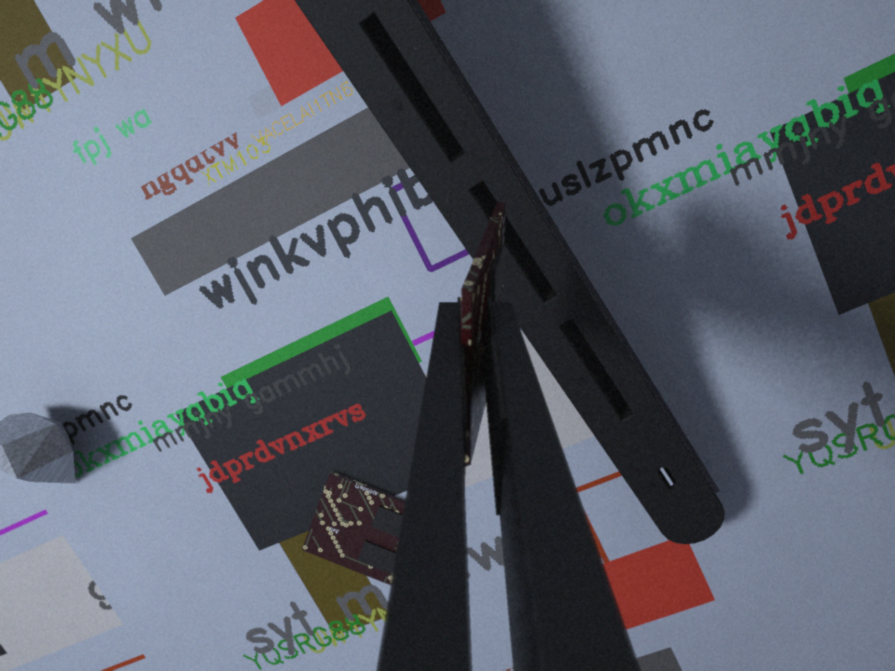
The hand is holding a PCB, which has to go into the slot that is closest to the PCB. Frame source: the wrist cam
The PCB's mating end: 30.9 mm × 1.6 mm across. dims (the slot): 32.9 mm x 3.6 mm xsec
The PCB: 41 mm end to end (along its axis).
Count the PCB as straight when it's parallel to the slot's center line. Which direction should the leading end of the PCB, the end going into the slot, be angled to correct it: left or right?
left

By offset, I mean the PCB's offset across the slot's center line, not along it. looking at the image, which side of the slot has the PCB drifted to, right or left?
left

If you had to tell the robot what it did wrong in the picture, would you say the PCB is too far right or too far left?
I'd say it's too far left.

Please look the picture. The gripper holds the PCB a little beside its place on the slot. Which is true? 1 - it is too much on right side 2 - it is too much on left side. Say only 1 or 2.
2

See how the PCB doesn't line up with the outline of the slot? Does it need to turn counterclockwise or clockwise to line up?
counterclockwise
